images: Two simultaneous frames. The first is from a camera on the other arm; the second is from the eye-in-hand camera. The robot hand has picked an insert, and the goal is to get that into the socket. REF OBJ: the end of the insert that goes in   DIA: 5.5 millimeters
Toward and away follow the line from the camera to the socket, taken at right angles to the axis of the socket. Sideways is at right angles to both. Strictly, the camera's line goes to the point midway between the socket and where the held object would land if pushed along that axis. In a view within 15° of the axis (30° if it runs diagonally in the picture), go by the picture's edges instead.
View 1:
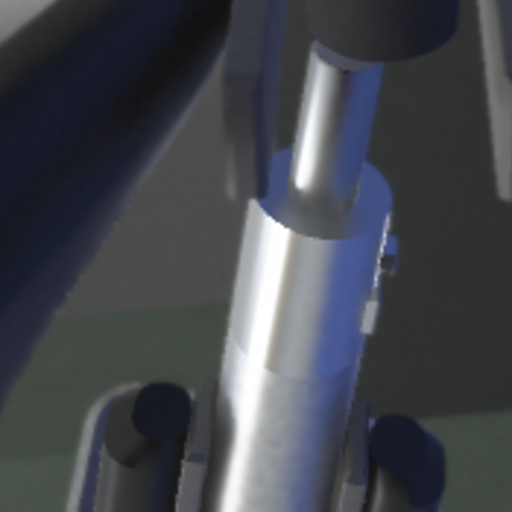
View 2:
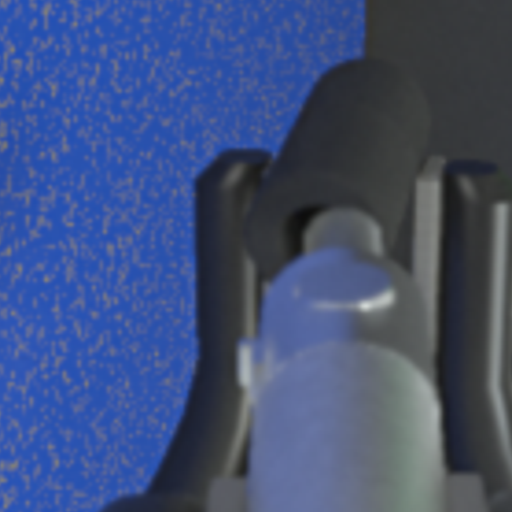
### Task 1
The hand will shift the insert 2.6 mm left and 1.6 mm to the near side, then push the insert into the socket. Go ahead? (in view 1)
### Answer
Not yet. That move goes the wrong way. Swing the insert's rear end 10° right, pivoting on its tip. Shift the insert 2.6 mm right and 1.6 mm to the near side. Then push it straight in.
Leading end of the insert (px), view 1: (348, 50)
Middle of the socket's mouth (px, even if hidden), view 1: (383, 23)
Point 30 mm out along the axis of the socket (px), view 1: (383, 364)
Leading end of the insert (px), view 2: (343, 242)
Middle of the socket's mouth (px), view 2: (315, 241)
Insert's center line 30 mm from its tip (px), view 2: (346, 474)
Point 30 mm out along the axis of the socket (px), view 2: (223, 460)
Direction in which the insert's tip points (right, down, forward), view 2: [-0.01, -0.48, 0.88]
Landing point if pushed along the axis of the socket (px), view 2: (350, 224)
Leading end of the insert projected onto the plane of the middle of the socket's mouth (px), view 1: (348, 12)

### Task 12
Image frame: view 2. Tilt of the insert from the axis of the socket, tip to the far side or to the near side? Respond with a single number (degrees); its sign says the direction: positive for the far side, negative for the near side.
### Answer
3

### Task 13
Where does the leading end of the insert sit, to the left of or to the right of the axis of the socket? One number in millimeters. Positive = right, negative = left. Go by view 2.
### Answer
1.9

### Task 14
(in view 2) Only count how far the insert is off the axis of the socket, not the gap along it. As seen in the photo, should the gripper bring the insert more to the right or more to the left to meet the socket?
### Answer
It should bring it more to the left.
